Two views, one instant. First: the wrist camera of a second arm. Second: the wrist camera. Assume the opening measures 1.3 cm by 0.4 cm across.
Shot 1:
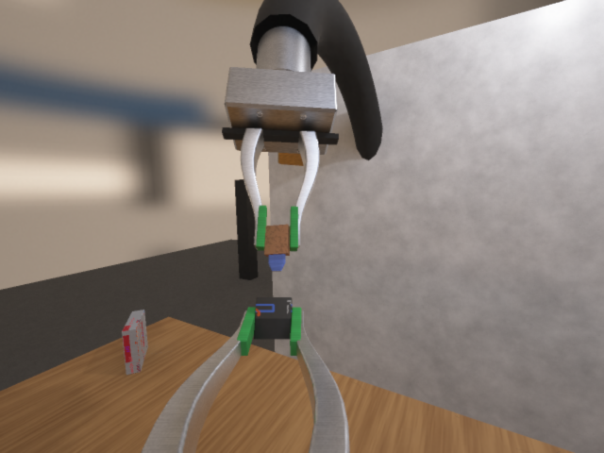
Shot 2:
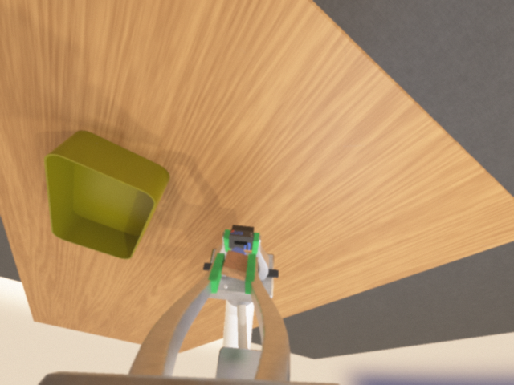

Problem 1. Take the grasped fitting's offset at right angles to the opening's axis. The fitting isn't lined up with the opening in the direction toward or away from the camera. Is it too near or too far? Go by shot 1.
Too far
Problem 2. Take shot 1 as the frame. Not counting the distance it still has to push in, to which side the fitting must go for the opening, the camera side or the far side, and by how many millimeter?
To the camera side, 5.2 mm.
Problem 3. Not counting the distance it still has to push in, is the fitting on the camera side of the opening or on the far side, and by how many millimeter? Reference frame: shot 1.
On the far side, 5.2 mm.
